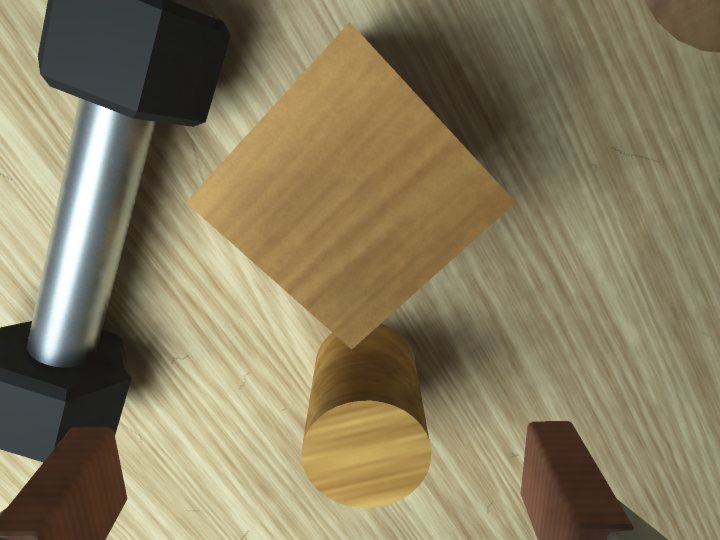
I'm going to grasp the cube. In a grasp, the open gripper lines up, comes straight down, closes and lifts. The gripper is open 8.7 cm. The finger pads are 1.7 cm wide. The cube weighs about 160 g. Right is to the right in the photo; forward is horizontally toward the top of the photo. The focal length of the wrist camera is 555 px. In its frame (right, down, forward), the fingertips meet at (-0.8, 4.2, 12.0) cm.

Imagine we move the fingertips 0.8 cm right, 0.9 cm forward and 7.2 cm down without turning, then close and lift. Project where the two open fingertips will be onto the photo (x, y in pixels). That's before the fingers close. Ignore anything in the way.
(230, 298) and (491, 294)

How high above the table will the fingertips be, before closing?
4.5 cm

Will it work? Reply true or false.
false
